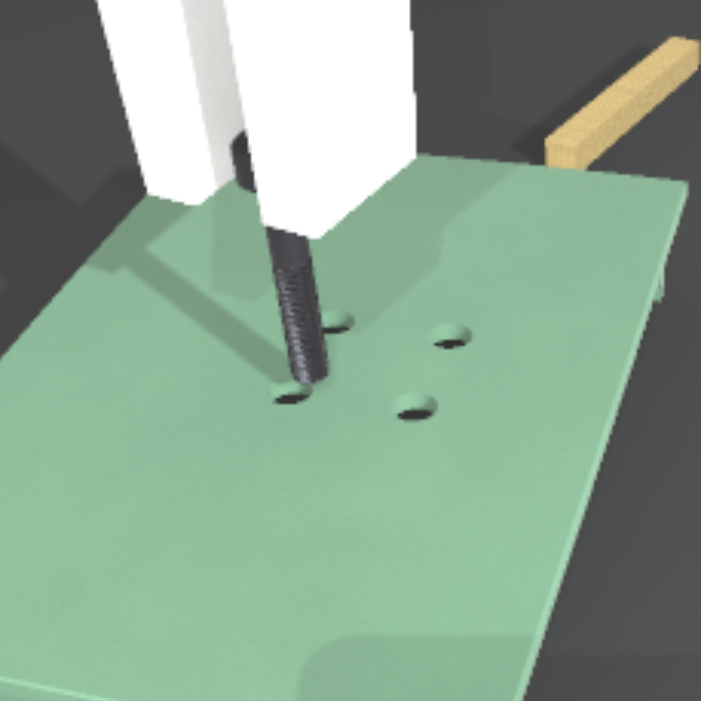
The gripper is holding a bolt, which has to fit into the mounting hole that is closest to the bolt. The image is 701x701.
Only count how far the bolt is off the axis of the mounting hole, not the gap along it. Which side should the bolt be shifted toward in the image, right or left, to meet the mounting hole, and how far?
Left, 3.5 mm
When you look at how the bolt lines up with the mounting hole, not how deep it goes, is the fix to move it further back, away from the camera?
Yes
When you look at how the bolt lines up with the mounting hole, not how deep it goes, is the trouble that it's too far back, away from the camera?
No
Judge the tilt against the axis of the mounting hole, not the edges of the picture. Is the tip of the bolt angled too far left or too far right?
Too far right
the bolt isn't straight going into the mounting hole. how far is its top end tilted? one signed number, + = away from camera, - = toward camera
-3°
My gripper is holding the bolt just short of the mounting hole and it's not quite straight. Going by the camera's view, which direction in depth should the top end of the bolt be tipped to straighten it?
Away from the camera
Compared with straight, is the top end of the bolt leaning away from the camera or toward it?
Toward
